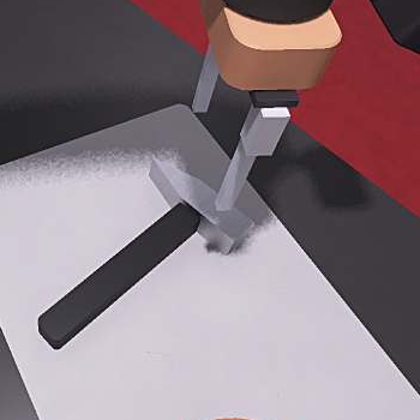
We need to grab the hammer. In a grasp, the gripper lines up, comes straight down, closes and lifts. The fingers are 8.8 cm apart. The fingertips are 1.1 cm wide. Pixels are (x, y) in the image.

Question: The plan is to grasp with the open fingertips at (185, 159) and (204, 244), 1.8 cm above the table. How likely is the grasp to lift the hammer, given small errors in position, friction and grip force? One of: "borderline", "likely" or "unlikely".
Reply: borderline
